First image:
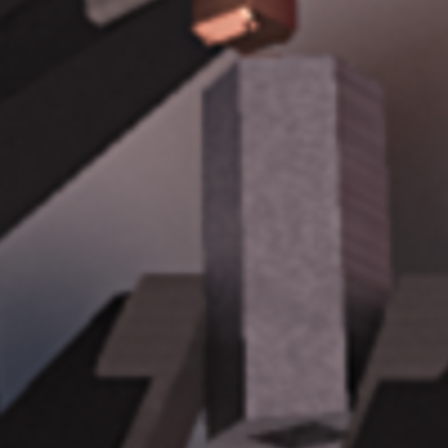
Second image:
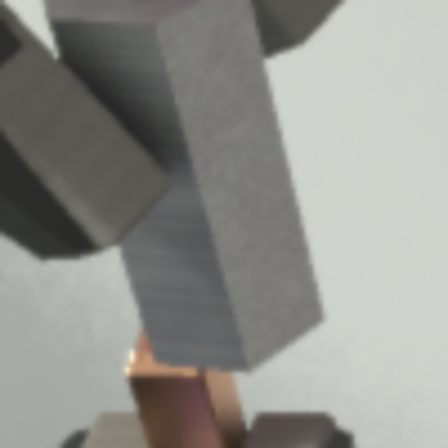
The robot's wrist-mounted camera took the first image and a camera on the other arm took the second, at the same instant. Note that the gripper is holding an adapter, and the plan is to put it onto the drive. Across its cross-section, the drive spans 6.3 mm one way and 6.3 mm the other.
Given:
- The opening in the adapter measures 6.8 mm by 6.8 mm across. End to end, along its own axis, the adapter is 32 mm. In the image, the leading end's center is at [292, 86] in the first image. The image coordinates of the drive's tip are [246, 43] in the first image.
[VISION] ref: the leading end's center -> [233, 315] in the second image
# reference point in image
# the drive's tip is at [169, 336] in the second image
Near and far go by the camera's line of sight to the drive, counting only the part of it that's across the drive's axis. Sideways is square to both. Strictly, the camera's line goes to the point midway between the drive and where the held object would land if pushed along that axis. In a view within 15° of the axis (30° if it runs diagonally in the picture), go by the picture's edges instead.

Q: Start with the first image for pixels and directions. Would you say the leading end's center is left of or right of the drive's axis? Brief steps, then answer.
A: Leading end at [292, 86], drive at [246, 43]
Gap along the axis ≈ 2.3 mm
Pushed straight on, it lands at [291, 62]
Its miss has a component of 44.2 px right
Scale that way ≈ 12.06 px/mm
Offset = 44.2 / 12.06 = 3.7 mm
Answer: right

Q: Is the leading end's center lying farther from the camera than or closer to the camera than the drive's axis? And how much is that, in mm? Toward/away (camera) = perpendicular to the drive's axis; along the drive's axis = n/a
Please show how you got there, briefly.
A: The first image: leading end at [292, 86], drive at [246, 43]
The second image: leading end at [233, 315], drive at [169, 336]
Let g be the gap along the axis, d the offset away from the first image's camera, and s the offset to the right in the first image
s ≈ 3.7 mm
In the first image it looks 3.8 mm out along the axis: 0.91 g + 0.42 d = 3.8
In the second image it looks 0.3 mm out along the axis: 0.77 g - 0.58 d + 0.27 s = 0.3
Solving: g = 2.2 mm, d = 4.2 mm
Answer: farther, 4.2 mm

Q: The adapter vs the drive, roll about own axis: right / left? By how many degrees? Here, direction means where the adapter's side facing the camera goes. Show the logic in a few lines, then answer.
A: Across its leading end, its midline runs from [227, 103] to [358, 68]
Matched to the drive, that would run from [234, 107] to [352, 64]
So it's rolled about 8° right
Answer: right, 8 deg
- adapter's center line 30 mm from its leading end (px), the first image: [302, 413]
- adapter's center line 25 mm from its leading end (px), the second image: [161, 53]
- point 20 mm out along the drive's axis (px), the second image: [113, 135]
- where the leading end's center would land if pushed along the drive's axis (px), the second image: [239, 336]
